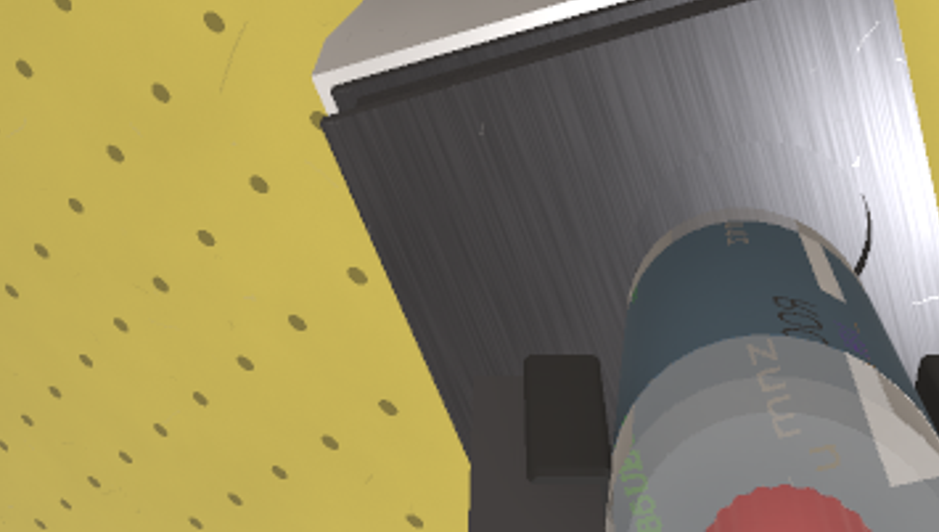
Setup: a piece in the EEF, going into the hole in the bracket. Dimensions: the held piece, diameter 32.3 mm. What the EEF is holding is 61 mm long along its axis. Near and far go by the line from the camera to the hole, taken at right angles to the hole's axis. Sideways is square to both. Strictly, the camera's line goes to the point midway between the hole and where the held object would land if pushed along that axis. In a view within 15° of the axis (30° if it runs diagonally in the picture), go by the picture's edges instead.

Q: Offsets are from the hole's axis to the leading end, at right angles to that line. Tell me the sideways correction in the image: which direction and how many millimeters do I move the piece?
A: Right, 4 mm

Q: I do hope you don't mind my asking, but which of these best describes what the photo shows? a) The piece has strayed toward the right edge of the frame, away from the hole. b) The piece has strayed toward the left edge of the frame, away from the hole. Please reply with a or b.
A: b

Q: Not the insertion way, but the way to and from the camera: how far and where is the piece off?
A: 5 mm too far from the camera

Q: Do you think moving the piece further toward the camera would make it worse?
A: No

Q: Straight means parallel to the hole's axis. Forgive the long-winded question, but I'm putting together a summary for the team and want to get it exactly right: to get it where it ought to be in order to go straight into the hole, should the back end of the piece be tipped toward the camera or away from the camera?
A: Away

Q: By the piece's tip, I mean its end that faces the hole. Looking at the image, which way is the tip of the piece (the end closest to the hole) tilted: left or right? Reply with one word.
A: right
